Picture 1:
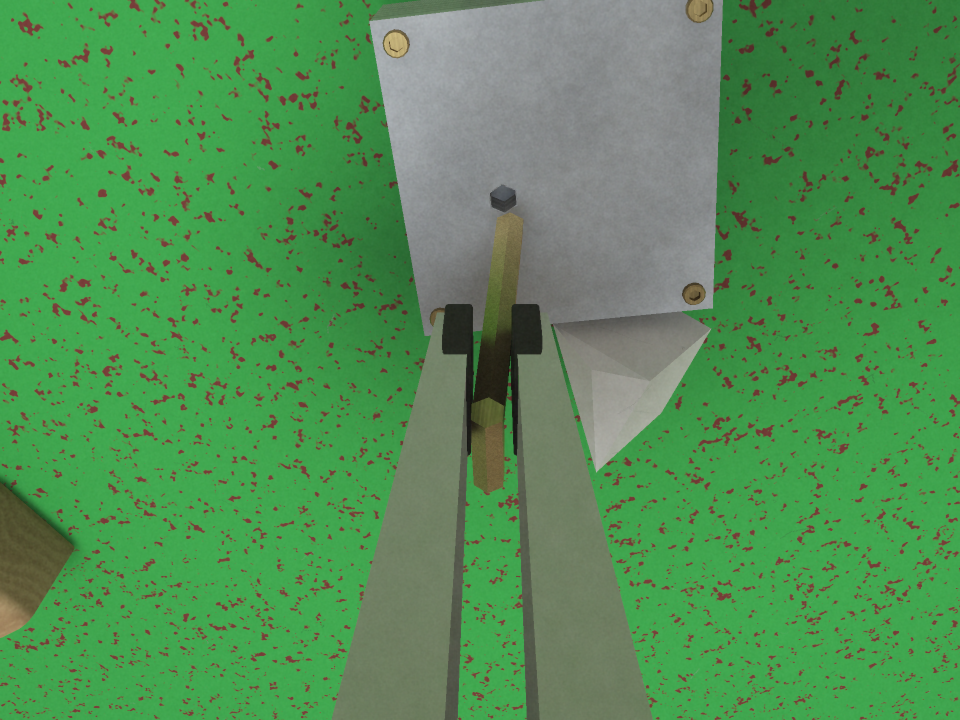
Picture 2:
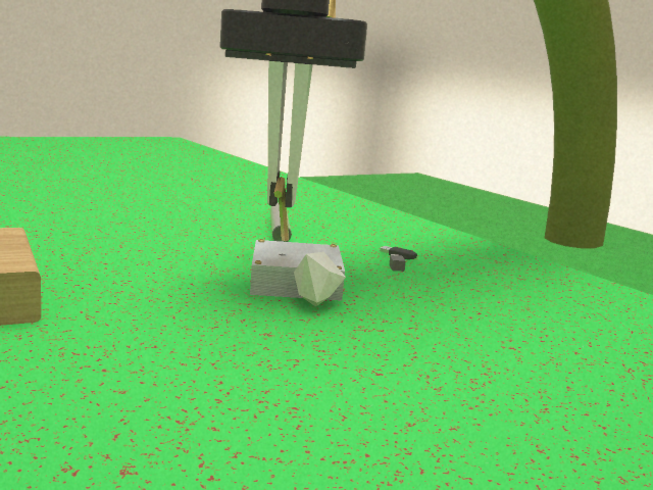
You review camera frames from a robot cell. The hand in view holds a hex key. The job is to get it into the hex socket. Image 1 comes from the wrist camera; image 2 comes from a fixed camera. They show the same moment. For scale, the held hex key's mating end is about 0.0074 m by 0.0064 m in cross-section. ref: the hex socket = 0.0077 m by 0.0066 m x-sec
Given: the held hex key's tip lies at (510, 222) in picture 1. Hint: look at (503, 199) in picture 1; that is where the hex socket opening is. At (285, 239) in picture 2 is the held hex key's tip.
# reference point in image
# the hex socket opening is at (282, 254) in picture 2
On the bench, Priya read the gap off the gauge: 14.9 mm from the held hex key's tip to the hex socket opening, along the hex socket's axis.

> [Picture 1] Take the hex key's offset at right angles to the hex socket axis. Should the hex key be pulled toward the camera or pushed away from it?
pulled
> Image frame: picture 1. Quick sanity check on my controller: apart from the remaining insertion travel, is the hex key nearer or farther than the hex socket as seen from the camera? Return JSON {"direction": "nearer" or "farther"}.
{"direction": "farther"}
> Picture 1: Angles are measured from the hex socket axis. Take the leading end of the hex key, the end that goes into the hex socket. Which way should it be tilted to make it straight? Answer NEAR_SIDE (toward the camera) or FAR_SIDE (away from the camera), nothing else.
FAR_SIDE
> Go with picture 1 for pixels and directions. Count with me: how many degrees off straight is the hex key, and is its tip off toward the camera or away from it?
19.4 degrees, toward the camera.
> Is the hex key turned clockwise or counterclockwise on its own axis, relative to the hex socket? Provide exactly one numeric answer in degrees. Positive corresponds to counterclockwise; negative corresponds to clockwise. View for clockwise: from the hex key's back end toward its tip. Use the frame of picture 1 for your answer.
-6.3
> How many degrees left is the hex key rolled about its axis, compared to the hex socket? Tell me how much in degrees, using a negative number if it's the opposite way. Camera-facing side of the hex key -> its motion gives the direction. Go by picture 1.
-6.3
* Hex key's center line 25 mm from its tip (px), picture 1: (501, 296)
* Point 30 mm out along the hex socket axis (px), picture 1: (504, 244)
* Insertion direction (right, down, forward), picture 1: [0.00, -0.51, 0.86]
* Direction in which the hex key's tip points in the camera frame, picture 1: [0.09, -0.77, 0.63]
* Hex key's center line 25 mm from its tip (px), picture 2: (283, 216)
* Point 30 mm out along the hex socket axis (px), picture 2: (284, 223)
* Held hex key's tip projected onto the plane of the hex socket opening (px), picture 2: (284, 254)
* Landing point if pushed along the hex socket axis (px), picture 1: (509, 201)
